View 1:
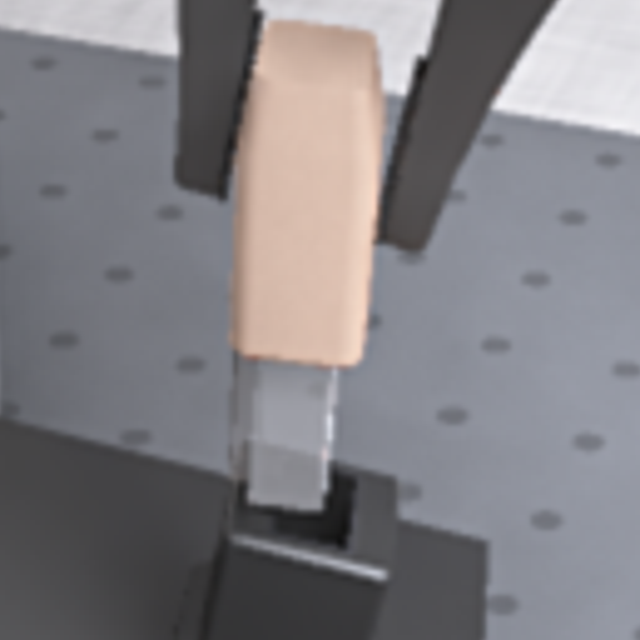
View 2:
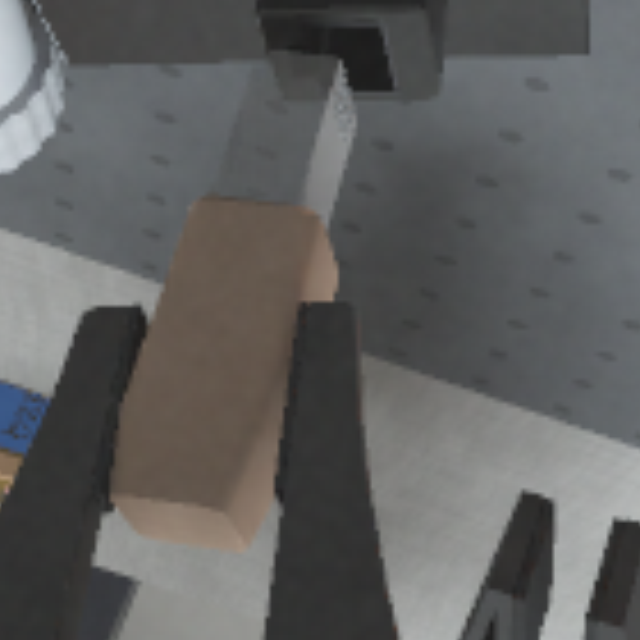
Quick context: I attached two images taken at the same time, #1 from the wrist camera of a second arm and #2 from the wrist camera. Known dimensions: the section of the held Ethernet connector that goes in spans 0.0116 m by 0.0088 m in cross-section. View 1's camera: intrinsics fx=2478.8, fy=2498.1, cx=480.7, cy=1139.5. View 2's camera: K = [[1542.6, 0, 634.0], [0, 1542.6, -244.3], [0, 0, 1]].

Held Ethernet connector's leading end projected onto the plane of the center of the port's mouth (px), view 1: (284, 496)
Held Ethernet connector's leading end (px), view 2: (315, 84)
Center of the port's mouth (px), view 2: (350, 59)
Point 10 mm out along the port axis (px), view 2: (339, 155)
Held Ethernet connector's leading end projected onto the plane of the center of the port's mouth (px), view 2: (318, 60)
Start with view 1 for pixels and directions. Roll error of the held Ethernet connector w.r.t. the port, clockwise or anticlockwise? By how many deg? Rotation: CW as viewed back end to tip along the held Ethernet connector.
0°
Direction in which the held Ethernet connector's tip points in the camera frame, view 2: [0.13, -0.73, 0.67]
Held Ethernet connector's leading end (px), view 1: (290, 473)
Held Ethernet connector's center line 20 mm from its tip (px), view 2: (252, 289)
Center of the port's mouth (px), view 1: (316, 504)
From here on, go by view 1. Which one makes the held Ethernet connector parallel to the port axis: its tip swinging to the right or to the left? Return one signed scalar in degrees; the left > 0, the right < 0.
9
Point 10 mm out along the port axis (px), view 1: (340, 412)
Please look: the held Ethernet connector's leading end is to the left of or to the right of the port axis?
Left
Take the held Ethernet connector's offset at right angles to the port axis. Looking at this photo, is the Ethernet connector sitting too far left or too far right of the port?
It's sitting too far left.
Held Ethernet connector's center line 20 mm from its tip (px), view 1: (303, 271)
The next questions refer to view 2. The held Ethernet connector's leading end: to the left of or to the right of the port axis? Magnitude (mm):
3 mm left
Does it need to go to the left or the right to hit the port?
right
